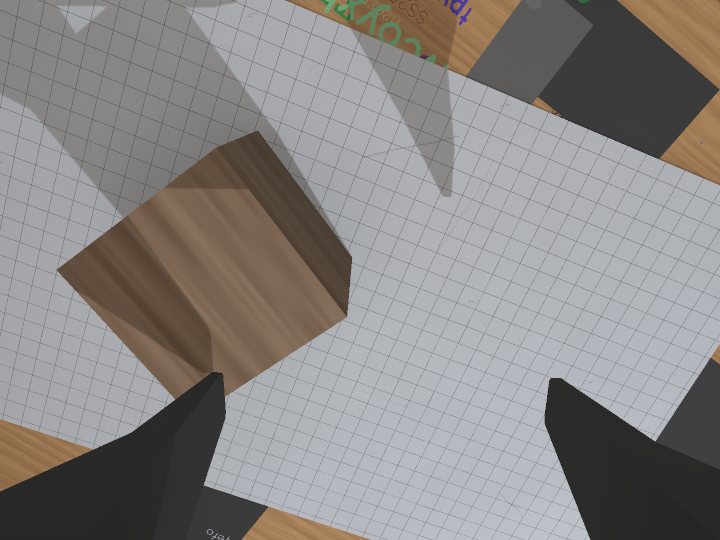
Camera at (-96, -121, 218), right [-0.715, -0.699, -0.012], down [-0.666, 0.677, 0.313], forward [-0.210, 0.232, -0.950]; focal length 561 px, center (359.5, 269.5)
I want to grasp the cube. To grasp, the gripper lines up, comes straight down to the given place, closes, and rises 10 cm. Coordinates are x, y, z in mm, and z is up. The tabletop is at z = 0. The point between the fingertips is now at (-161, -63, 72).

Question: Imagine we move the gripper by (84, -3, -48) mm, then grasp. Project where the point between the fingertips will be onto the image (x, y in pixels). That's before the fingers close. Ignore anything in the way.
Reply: (216, 166)

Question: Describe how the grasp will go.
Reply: It slips out as the fingers close.

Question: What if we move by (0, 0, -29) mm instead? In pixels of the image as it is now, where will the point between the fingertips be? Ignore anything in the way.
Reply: (382, 351)

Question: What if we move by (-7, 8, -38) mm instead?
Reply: (378, 367)

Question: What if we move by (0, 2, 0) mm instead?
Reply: (379, 401)

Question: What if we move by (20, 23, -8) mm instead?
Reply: (285, 388)
